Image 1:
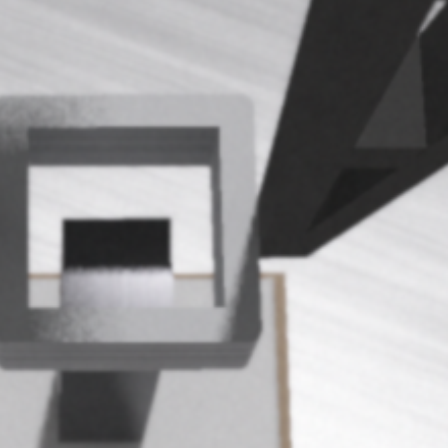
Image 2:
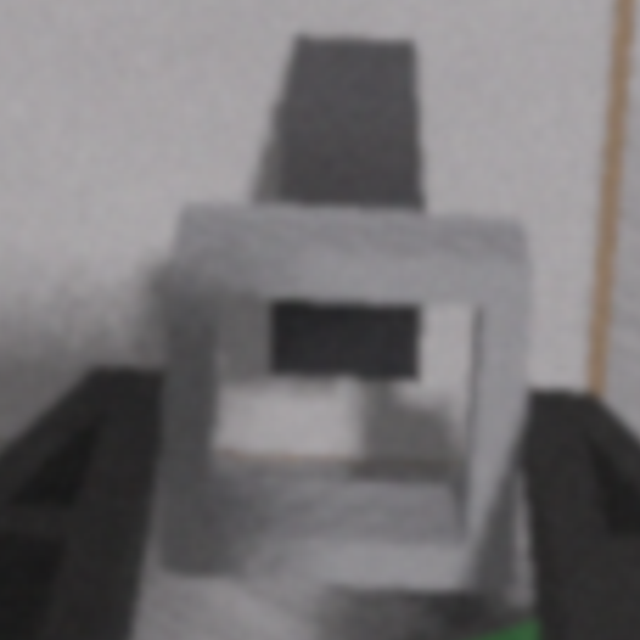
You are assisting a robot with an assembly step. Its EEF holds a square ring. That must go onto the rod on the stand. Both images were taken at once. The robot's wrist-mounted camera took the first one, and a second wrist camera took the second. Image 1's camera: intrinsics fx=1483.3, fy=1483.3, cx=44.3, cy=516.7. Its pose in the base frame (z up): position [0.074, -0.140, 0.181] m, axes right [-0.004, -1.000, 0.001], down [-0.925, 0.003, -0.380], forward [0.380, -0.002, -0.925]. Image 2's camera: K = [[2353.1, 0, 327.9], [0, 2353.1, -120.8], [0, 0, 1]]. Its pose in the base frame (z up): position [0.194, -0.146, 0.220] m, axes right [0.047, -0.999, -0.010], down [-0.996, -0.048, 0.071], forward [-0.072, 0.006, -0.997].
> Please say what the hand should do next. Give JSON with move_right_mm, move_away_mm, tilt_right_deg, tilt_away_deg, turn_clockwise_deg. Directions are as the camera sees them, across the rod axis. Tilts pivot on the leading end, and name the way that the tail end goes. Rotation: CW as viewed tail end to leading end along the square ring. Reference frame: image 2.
{"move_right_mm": 0.1, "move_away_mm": -1.1, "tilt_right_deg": 0, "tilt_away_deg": 0, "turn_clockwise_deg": 0}
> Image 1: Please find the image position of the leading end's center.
(120, 251)
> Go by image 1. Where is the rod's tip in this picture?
(117, 269)
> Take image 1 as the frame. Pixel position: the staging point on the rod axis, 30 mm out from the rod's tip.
(136, 125)
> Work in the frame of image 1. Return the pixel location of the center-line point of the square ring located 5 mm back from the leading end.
(123, 229)
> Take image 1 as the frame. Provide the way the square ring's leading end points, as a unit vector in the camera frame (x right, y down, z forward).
[0.00, 0.22, 0.98]
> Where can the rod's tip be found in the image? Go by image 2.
(347, 309)
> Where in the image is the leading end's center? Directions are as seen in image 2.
(344, 367)
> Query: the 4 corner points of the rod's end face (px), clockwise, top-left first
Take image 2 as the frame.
(273, 234), (428, 242), (419, 383), (267, 375)
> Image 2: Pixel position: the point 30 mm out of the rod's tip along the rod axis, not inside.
(342, 526)
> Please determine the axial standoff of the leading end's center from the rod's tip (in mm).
7.1 mm
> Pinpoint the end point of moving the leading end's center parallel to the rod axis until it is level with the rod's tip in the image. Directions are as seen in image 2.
(345, 323)
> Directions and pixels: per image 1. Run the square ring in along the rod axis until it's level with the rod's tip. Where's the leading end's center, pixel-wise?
(116, 279)
